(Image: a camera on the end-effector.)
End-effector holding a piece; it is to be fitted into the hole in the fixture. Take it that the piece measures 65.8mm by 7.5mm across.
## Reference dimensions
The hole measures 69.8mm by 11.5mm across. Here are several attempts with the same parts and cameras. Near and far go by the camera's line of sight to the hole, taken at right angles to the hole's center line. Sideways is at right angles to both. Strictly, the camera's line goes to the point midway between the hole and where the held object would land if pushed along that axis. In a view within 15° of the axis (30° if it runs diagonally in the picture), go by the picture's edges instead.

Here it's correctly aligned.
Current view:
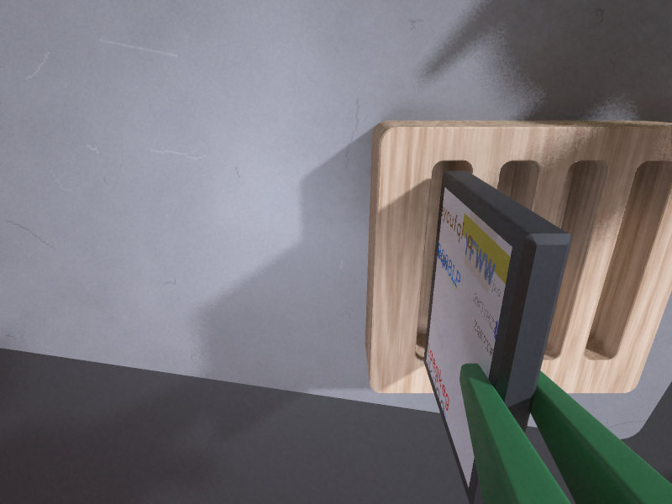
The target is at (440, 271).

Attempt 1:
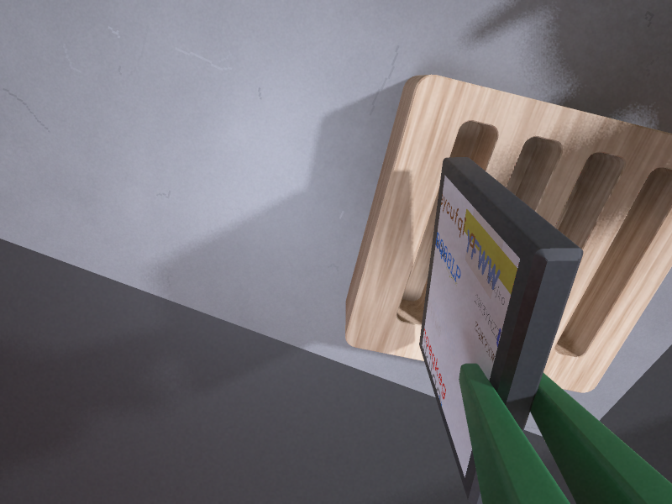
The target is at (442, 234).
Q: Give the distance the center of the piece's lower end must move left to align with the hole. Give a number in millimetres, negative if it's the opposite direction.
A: -4.6

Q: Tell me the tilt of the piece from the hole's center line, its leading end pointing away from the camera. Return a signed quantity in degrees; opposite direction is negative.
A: -6

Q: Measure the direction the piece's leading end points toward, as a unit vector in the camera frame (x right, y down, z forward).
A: [-0.03, -0.47, 0.88]

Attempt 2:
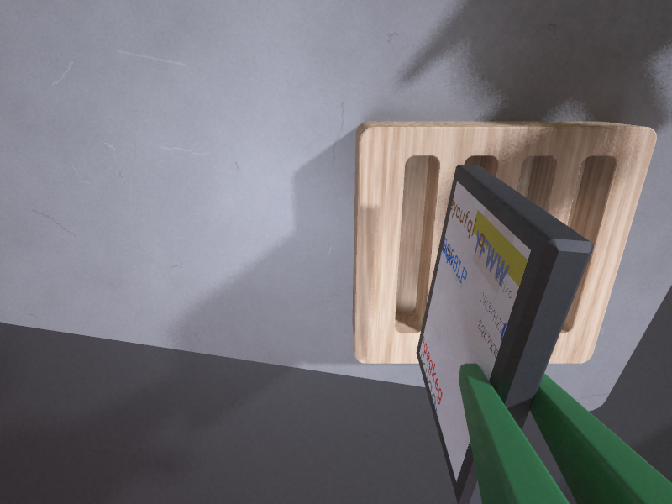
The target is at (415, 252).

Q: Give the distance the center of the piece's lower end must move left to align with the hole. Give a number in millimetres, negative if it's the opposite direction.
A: 6.0

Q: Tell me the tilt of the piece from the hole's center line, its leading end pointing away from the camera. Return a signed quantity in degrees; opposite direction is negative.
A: -2

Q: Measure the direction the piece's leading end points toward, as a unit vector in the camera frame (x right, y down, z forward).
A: [0.00, -0.42, 0.91]

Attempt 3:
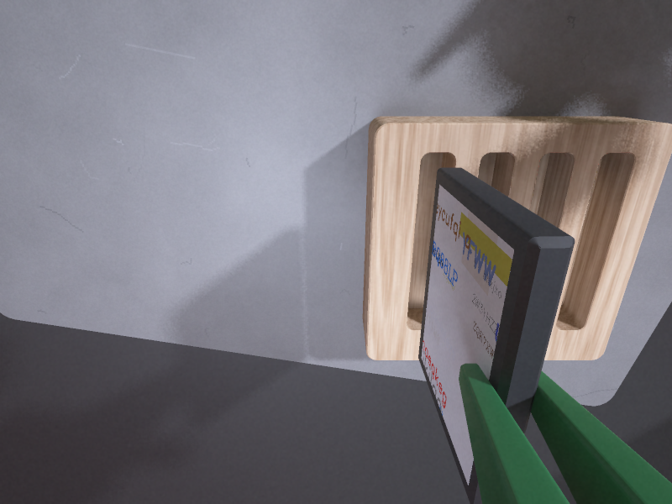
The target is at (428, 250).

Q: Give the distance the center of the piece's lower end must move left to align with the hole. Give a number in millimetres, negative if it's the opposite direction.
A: -0.8

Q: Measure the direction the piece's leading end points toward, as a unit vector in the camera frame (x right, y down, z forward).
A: [-0.04, -0.40, 0.92]

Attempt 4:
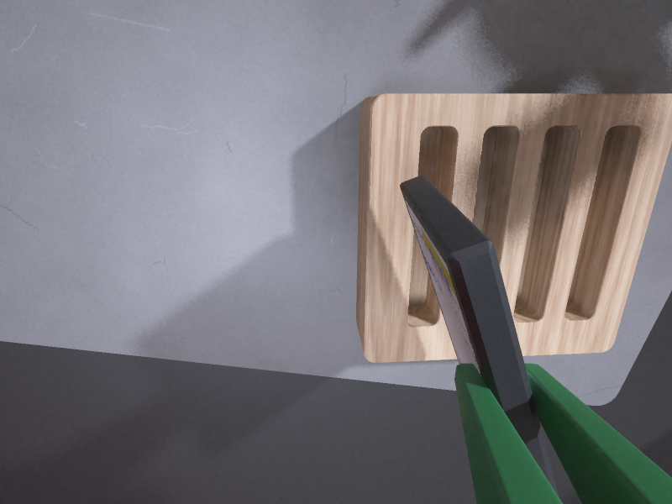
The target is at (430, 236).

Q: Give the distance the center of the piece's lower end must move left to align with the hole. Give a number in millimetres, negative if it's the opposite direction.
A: 0.8

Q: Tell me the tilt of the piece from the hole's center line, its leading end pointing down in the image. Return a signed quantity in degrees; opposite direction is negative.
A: -2

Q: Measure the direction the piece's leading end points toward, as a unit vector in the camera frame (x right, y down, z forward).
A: [0.00, -0.38, 0.93]

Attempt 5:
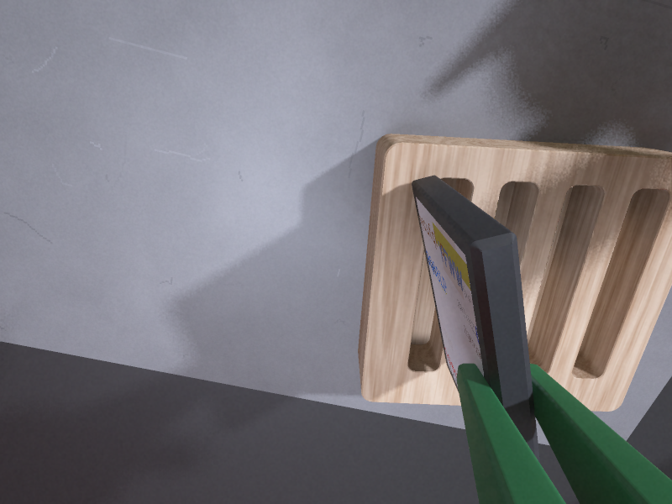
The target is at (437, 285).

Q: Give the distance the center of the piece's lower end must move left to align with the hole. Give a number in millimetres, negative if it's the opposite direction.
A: 2.2

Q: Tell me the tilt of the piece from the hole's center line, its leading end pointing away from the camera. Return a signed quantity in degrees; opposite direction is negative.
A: 1

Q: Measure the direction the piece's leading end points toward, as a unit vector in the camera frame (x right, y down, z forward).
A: [0.00, -0.36, 0.93]

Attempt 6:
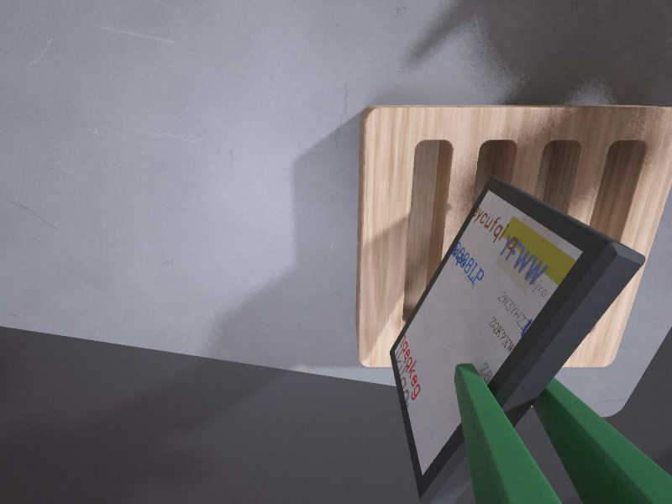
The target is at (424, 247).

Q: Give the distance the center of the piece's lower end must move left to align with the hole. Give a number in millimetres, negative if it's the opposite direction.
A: 1.0

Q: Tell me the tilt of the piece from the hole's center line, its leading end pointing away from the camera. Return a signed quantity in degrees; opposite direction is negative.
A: 0

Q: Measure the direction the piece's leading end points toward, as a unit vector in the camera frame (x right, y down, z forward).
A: [0.00, -0.38, 0.93]

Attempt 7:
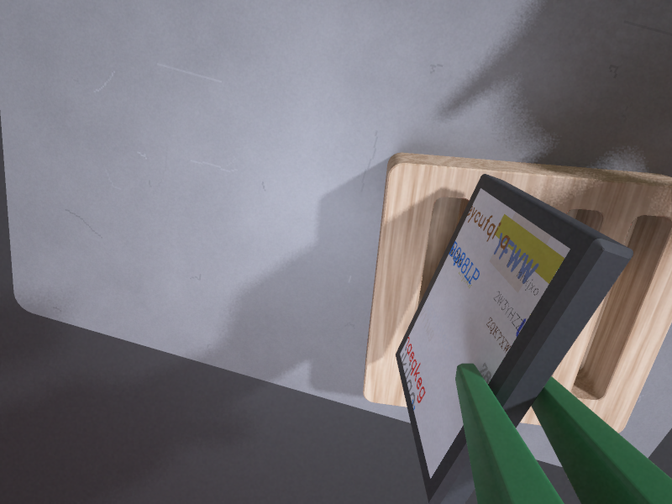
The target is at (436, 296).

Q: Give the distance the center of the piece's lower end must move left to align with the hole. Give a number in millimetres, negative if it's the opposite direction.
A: 4.3

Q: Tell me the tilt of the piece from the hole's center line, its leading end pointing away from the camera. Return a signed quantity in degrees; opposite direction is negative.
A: -3

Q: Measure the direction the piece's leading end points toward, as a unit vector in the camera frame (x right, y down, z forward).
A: [0.00, -0.38, 0.93]
